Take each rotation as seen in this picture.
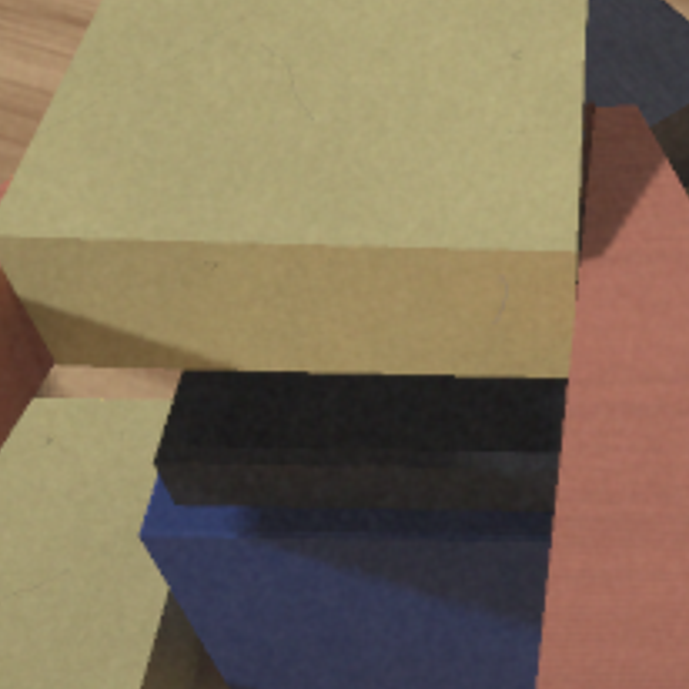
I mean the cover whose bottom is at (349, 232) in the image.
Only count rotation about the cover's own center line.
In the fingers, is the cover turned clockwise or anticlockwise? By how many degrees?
0°
